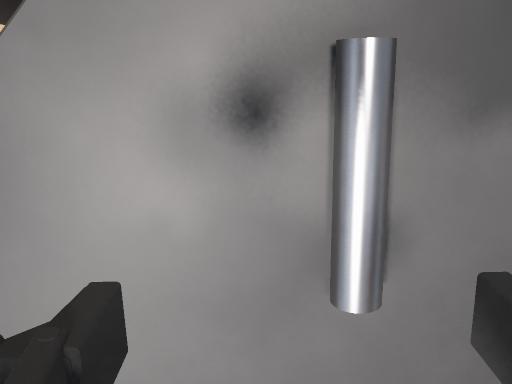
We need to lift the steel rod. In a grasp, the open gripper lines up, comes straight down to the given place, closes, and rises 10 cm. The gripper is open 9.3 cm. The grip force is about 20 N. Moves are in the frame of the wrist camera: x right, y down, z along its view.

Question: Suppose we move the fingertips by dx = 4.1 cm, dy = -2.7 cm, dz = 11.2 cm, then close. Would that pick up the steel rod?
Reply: Yes
